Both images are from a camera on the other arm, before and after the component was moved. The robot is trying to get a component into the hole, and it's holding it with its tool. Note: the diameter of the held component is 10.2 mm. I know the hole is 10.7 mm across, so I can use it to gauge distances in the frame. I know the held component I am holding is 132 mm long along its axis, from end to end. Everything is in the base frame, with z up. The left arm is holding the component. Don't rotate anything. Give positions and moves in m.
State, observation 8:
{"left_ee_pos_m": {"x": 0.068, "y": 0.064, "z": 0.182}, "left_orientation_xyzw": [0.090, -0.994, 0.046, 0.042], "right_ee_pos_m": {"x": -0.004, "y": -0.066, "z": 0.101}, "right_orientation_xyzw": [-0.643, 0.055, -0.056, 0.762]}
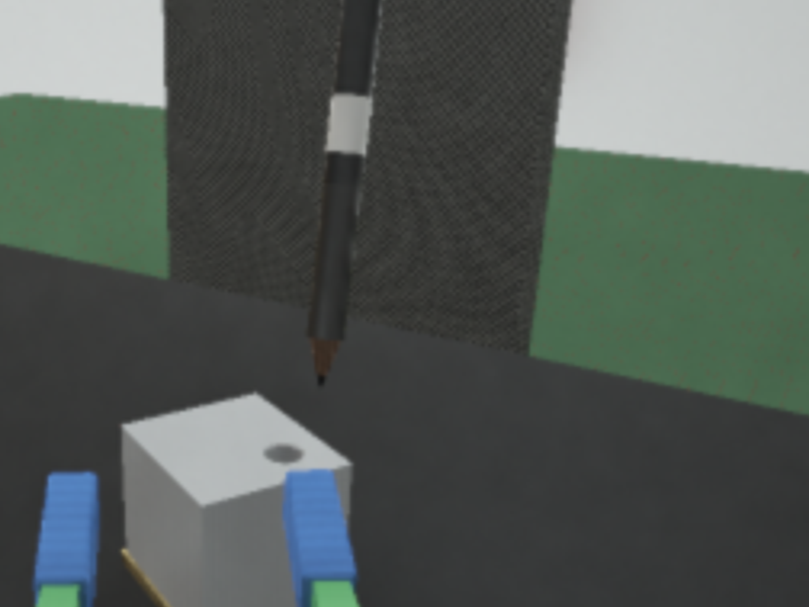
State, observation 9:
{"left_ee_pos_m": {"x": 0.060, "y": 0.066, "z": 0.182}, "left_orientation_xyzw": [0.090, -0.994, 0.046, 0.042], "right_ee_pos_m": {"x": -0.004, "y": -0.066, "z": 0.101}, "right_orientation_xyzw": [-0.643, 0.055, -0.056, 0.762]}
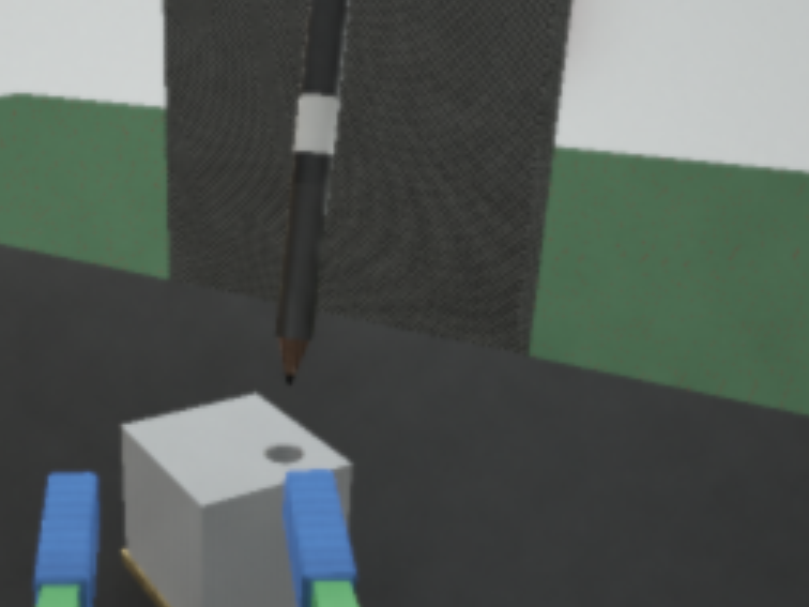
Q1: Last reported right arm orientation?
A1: [-0.643, 0.055, -0.056, 0.762]
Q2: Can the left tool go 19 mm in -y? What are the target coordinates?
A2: {"x": 0.060, "y": 0.047, "z": 0.182}
